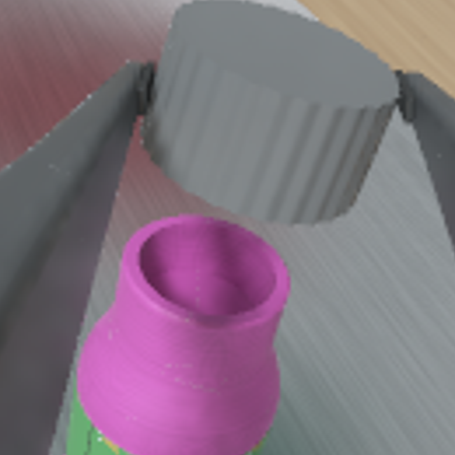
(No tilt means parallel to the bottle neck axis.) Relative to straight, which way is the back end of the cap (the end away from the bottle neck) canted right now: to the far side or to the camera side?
Far side
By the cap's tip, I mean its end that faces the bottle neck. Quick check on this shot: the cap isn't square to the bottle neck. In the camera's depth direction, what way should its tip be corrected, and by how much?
Away from the camera, 6°
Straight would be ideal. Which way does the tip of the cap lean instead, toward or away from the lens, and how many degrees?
Toward the lens, 6°
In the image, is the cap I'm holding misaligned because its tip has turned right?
No
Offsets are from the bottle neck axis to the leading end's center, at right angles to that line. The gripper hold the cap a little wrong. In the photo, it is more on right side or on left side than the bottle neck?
Right side
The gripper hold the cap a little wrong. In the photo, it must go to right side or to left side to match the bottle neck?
Left side
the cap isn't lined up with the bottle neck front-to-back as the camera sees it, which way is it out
forward, toward the camera
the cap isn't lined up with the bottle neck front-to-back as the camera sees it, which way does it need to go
back, away from the camera
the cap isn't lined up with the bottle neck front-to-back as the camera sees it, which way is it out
forward, toward the camera
